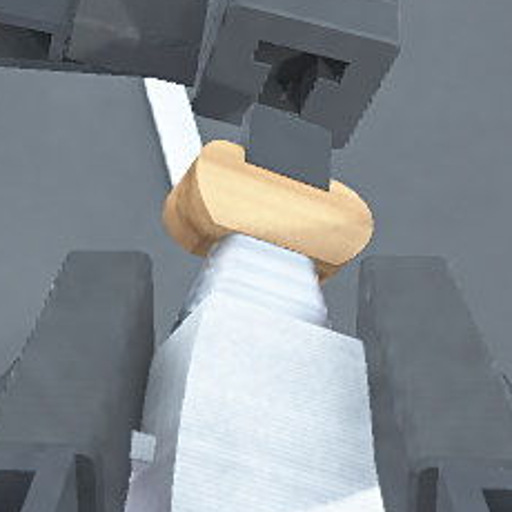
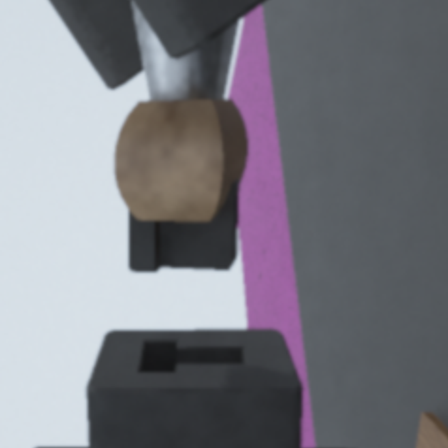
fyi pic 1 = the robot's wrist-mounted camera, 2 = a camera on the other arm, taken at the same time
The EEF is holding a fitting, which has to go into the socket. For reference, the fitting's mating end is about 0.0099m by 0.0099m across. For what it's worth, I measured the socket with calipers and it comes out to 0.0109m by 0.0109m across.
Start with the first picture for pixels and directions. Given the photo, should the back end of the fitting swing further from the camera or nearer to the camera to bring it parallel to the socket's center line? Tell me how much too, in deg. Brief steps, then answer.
If it were straight, the fitting would be seen about 49° from end-on
It's seen about 51° from end-on
Its back end leans 51 - 49 = 2° further from the camera, so its tip points nearer to the camera
Answer: 2 degrees nearer
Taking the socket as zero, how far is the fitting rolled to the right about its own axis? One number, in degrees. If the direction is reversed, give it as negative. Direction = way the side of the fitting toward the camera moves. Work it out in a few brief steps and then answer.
Across its tip, its midline runs from x=236, y=125 to x=309, y=152
Matched to the socket, that would run from x=234, y=129 to x=312, y=148
So it's rolled about 10° to the right
Answer: 10
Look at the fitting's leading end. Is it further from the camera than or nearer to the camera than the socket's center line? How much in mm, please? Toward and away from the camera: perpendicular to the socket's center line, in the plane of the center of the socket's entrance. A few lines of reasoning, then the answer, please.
The first picture: tip at x=273, y=139, socket at x=290, y=82
The second picture: tip at x=186, y=264, socket at x=193, y=355
Let g be the gap along the axis, d the offset away from the first picture's camera, and s the offset to the right in the first picture
s ≈ -1.5 mm
In the first picture it looks 6.7 mm out along the axis: 0.72 g + 0.69 d + 0.01 s = 6.7
In the second picture it looks -0.6 mm across the axis (right is positive): 0.97 d - 0.24 s = -0.6
Solving: g = 10.3 mm, d = -1.0 mm
Answer: 1.0 mm nearer
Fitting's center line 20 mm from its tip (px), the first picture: x=259, y=289
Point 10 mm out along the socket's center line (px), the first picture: x=285, y=144
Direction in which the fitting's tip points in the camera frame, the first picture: [0.14, -0.75, 0.65]
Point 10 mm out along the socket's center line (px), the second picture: x=192, y=264
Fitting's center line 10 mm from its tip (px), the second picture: x=187, y=165
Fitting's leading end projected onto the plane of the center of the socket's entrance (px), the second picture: x=187, y=359
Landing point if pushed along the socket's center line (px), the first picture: x=278, y=75
